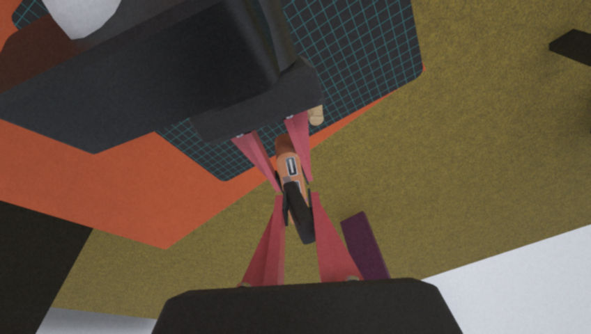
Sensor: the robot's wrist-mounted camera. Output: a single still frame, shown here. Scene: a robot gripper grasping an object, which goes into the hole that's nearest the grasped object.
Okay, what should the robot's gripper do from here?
Swing the object's tail end 9 deg left, pivoting on its tip. Move the object 4.9 mm right and 1.4 mm to the near side. Then push it straight in.

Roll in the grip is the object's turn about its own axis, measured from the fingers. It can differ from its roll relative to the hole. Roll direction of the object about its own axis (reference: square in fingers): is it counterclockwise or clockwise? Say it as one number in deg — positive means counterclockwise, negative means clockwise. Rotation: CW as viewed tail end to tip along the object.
+2
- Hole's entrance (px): (291, 166)
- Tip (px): (287, 185)
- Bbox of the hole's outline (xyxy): [285, 156, 297, 175]
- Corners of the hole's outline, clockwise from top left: (285, 158), (293, 156), (297, 174), (289, 175)
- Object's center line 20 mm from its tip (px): (295, 202)
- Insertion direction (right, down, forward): [-0.08, -0.50, 0.86]
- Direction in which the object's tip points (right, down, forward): [-0.24, -0.46, 0.86]
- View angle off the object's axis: 35 deg
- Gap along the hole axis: 21.5 mm
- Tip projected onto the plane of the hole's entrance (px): (285, 169)
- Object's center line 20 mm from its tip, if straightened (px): (290, 204)
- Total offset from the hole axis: 5.1 mm
